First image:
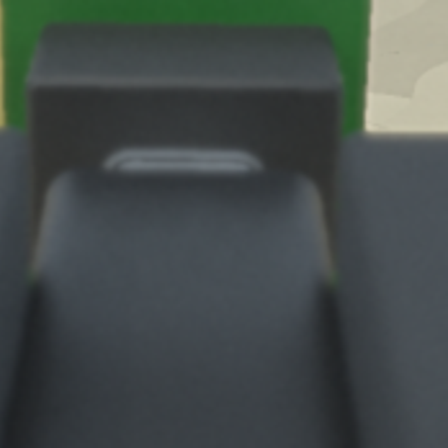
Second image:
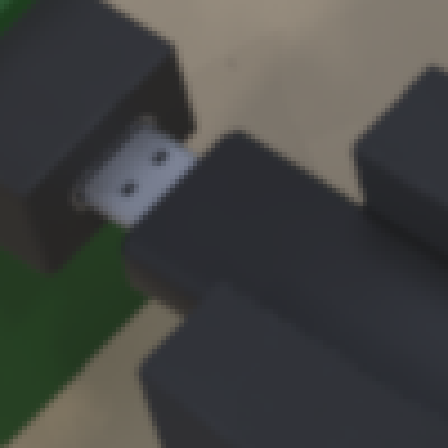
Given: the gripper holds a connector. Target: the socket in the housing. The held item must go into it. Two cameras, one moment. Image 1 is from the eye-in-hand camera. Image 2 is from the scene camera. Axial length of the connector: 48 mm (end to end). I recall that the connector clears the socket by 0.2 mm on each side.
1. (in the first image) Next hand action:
It's lined up and straight, so push it straight in.
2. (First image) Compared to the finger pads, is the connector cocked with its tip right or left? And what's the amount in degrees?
0°
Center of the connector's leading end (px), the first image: [183, 181]
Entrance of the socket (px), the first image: [183, 182]
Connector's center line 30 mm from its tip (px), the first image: [180, 421]
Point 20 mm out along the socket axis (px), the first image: [180, 326]
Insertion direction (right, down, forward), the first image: [0.02, -0.40, 0.91]
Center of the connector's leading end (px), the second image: [115, 162]
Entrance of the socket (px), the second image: [113, 162]
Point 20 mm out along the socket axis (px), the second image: [308, 284]
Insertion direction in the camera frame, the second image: [-0.82, -0.48, 0.30]
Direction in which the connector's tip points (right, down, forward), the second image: [-0.82, -0.48, 0.30]
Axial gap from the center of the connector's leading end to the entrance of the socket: 0 mm
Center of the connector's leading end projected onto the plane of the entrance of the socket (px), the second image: [114, 161]
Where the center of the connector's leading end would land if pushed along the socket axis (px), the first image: [183, 180]
